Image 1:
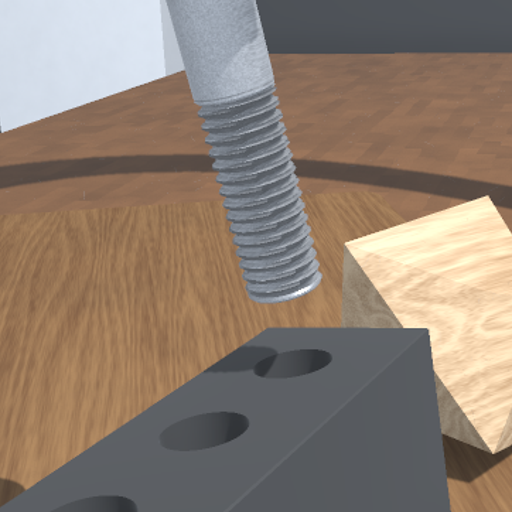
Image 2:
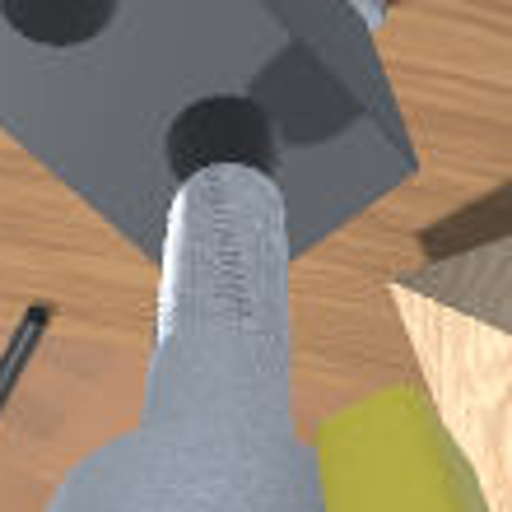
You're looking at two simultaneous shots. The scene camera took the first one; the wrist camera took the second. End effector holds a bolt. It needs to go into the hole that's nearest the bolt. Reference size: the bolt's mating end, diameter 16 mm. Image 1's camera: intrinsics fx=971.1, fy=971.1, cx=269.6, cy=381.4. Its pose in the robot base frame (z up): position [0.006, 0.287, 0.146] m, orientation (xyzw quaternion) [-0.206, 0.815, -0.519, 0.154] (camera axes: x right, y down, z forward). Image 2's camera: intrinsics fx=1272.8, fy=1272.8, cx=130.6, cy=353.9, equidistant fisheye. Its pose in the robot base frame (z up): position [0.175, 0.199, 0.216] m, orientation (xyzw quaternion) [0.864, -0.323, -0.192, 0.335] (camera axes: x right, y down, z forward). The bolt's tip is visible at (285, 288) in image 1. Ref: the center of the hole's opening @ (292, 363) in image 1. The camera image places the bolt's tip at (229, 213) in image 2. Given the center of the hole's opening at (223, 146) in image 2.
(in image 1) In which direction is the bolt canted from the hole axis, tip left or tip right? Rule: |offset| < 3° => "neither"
Right
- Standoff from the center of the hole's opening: 16.2 mm
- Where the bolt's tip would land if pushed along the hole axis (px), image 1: (297, 362)
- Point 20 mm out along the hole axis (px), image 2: (231, 221)
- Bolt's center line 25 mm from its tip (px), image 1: (254, 170)
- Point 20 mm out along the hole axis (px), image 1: (276, 271)
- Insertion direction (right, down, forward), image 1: [0.17, 0.93, 0.34]
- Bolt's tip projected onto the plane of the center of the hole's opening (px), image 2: (222, 153)
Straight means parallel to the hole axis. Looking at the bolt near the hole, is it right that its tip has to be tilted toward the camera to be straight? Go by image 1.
Yes
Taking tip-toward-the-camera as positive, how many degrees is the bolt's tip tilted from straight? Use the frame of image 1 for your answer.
-6.3 degrees
